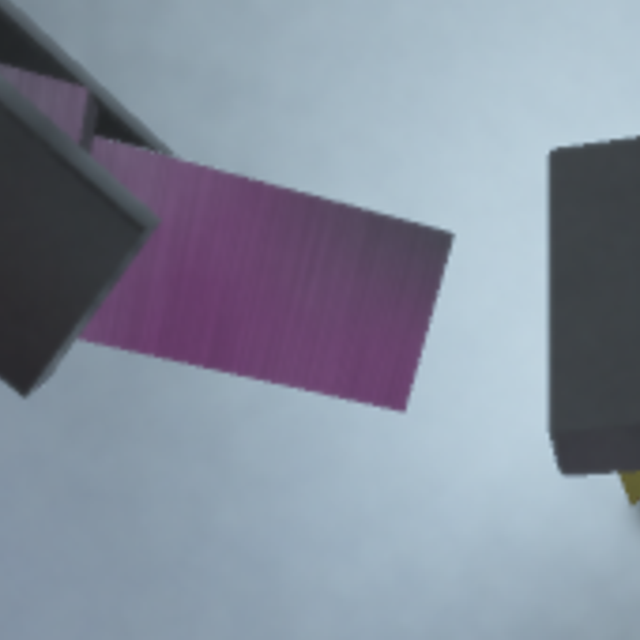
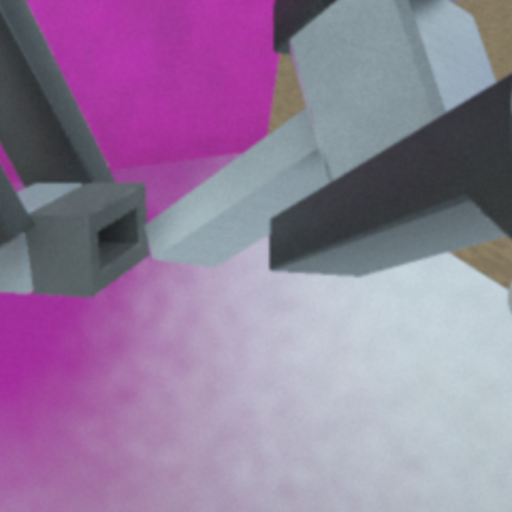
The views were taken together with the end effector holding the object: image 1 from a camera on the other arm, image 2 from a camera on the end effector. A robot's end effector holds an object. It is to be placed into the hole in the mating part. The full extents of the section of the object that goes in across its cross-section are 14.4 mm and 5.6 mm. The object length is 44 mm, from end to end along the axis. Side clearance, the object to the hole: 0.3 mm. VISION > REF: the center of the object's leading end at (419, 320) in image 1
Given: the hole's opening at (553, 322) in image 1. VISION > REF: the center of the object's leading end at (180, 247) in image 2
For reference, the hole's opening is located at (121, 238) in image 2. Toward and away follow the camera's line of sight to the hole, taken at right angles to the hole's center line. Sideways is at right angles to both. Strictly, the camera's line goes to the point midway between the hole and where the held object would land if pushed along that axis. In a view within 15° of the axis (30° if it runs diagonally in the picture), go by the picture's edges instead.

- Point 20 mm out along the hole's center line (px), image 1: (317, 347)
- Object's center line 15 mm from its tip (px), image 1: (251, 279)
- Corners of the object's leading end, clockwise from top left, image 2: (144, 225), (205, 237), (214, 268), (152, 259)
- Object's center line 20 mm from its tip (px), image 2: (284, 178)
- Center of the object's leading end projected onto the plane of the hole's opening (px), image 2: (116, 245)
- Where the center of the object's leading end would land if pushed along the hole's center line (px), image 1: (554, 305)
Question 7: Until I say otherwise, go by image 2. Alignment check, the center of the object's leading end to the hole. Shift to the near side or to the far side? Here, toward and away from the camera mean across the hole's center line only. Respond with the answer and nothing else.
Far side
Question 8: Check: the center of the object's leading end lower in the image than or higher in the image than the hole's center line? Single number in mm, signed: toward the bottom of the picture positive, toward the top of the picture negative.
1
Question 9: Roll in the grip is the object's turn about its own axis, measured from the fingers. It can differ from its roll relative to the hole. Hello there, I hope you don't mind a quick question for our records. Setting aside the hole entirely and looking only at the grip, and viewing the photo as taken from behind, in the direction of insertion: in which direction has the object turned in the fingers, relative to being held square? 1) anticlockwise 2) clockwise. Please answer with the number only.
1
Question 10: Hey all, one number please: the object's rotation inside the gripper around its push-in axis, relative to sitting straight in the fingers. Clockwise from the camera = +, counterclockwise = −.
-4°
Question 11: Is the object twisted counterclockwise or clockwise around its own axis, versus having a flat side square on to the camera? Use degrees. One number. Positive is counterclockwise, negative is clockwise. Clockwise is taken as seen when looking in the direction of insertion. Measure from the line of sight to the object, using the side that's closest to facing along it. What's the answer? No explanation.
-28
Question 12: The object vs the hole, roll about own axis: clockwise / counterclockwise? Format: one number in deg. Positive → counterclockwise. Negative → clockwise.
-28
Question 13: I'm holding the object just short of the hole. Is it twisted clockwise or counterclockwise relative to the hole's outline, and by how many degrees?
Clockwise, 28 degrees.
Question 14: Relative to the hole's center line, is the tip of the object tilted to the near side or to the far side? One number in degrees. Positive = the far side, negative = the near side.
18
